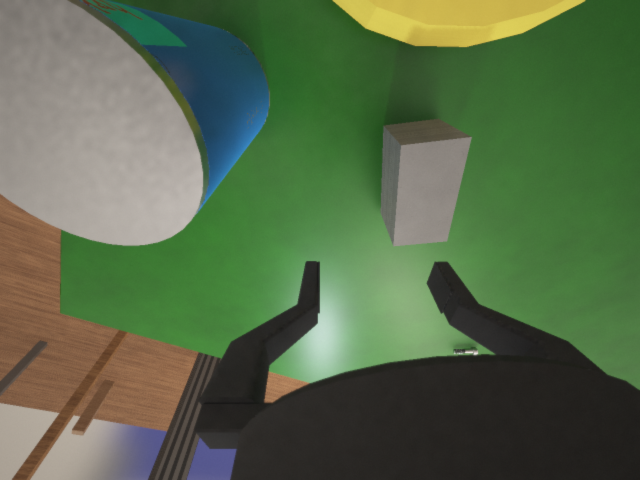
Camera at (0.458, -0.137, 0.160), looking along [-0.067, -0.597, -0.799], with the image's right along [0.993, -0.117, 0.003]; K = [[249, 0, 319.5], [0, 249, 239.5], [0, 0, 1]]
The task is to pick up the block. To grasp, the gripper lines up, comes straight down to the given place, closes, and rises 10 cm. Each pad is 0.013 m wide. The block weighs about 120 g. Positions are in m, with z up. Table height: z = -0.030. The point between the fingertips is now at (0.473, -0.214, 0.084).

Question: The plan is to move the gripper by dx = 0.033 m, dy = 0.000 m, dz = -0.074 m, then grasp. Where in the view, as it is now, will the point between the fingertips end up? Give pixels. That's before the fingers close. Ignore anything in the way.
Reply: (404, 187)

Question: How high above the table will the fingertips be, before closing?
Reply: 0.040 m

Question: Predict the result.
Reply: A finger hits the block on the way in.

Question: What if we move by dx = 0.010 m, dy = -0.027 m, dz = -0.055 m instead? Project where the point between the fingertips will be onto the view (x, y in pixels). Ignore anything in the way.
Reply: (374, 242)

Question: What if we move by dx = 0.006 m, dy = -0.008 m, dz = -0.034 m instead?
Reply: (374, 238)

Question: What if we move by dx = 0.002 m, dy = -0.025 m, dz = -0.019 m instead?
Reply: (371, 280)

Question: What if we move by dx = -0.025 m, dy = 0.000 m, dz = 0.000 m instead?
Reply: (315, 277)

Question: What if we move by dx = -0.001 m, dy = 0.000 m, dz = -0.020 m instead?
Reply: (365, 244)

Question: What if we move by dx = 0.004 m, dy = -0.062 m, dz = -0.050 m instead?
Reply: (367, 284)

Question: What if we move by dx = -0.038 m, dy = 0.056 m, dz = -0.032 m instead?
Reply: (268, 125)

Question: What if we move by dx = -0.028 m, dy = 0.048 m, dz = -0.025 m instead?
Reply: (293, 147)
